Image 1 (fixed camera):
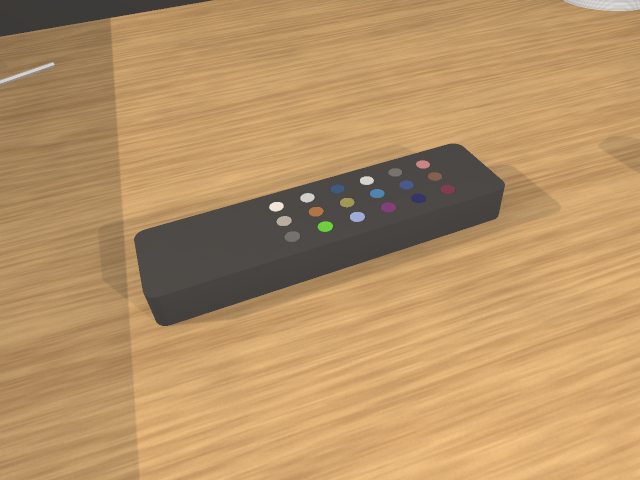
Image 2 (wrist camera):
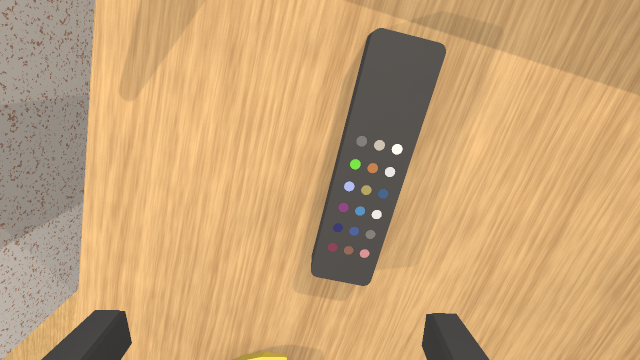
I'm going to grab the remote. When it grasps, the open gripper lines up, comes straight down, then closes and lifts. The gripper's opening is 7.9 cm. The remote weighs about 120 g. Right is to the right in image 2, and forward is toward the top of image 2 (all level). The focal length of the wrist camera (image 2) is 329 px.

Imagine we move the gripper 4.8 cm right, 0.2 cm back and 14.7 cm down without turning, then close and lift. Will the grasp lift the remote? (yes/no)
yes

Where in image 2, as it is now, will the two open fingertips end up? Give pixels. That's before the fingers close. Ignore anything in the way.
(314, 171) and (427, 172)

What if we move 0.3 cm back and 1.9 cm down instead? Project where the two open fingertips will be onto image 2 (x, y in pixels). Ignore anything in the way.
(163, 291) and (404, 294)

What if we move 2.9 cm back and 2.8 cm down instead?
(184, 332) and (393, 334)

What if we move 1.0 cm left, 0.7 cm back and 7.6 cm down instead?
(194, 223) and (354, 225)
